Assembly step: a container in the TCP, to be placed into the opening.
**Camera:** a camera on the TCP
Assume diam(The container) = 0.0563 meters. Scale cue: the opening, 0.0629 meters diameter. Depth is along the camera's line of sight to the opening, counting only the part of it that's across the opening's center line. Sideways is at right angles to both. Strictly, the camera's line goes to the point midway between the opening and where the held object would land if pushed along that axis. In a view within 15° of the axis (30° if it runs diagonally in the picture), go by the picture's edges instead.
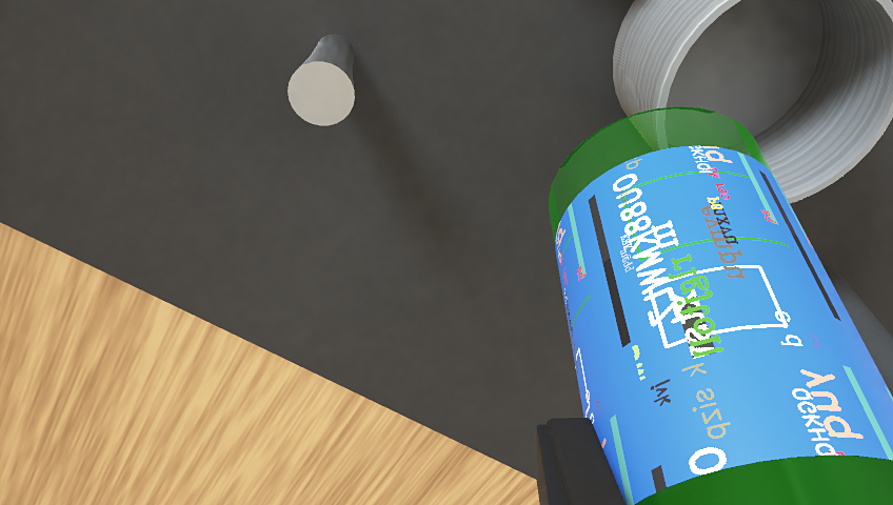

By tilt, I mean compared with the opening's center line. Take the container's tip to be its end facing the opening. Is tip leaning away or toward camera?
toward
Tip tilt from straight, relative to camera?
8.7° toward the camera.
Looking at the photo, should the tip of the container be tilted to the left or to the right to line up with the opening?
To the left.
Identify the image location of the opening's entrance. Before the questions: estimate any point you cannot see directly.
(781, 101)
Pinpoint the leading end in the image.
(651, 189)
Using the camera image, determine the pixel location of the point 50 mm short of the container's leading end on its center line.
(702, 340)
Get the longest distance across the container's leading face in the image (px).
203 px
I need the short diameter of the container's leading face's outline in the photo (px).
138 px
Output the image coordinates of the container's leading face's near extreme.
(589, 139)
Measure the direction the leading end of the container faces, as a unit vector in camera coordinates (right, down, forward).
[-0.01, -0.73, 0.69]
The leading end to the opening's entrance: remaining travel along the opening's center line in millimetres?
10.7 mm
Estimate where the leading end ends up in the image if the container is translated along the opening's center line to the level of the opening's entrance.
(640, 173)
